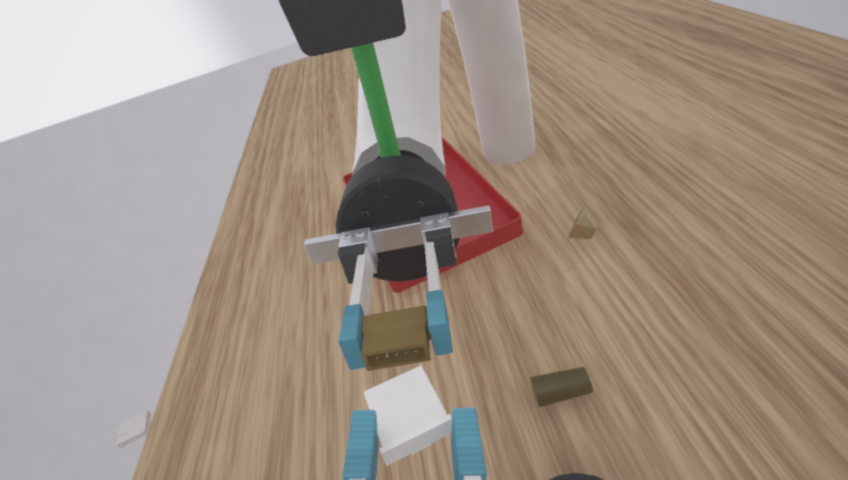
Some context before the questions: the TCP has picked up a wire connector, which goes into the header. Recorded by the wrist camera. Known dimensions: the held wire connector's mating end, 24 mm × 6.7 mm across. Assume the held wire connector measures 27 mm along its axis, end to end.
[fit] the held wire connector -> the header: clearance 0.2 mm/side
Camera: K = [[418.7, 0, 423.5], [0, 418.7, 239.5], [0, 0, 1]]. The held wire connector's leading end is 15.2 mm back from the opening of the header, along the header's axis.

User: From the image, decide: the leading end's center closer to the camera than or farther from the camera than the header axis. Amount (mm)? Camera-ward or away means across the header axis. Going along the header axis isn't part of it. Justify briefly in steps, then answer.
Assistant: Leading end at (394, 383), header at (396, 357)
Gap along the axis ≈ 15.2 mm
Pushed straight in, it lands at (395, 354)
Its miss has a component of 3.1 px closer to the camera
Scale that way ≈ 1.71 px/mm
Offset = 3.1 / 1.71 = 1.8 mm
=> Closer, 1.8 mm
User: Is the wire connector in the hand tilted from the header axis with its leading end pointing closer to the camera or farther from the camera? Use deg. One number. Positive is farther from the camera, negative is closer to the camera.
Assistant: 4
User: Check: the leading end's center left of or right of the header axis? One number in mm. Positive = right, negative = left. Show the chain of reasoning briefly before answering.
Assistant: Leading end at (394, 383), header at (396, 357)
Gap along the axis ≈ 15.2 mm
Pushed straight in, it lands at (395, 354)
Its miss has a component of 1.0 px left
Scale that way ≈ 2.39 px/mm
Offset = 1.0 / 2.39 = 0.4 mm
=> -0.4
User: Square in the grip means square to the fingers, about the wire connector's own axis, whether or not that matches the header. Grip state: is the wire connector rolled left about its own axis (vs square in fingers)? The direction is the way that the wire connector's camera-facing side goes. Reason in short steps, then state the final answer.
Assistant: Across its leading end, its midline runs from (365, 397) to (423, 370)
Square in the fingers, that would run from (364, 392) to (423, 375)
So it's rolled about 13° left
=> Yes
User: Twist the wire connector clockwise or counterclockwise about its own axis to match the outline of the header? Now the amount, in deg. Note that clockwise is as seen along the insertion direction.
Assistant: Clockwise, 1°
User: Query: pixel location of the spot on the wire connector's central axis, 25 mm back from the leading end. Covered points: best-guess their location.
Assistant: (417, 436)
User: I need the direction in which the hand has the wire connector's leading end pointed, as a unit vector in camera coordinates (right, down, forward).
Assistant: [-0.36, -0.43, 0.83]
